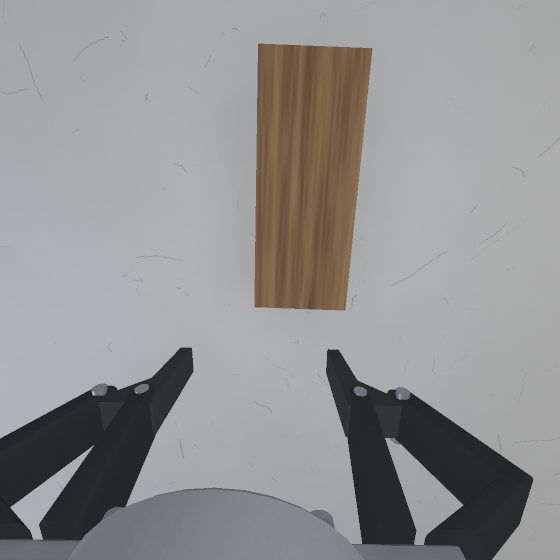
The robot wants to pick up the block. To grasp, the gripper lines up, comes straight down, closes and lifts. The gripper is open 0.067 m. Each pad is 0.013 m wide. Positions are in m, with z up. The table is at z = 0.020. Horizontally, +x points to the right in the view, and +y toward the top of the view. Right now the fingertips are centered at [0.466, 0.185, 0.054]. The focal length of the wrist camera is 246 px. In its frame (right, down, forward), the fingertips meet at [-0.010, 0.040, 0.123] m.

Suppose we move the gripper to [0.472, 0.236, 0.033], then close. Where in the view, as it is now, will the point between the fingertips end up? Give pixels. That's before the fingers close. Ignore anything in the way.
[272, 254]

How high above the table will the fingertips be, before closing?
0.013 m

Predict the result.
A finger hits the block on the way in.
